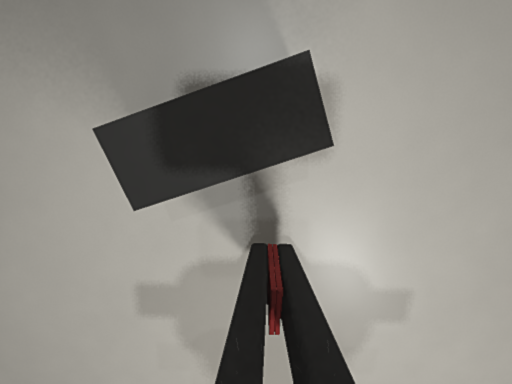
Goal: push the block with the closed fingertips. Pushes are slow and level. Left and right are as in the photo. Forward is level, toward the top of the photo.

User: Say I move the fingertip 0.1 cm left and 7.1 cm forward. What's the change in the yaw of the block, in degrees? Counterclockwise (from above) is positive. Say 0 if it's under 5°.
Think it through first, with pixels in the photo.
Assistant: The push goes from [271, 262] to [270, 122].
In the photo, it goes mostly up.
The center of mass is at [221, 128]. Projected to the push's height, it's at [224, 125].
The push's line passes right of the center of mass.
Pushing up, right of the center of mass, turns it counterclockwise.
Answer: 34

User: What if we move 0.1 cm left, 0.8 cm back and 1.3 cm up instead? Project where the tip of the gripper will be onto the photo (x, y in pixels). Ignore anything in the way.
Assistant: [270, 291]

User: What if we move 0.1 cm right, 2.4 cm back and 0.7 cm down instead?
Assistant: [271, 292]

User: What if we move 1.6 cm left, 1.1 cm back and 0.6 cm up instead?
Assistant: [240, 288]
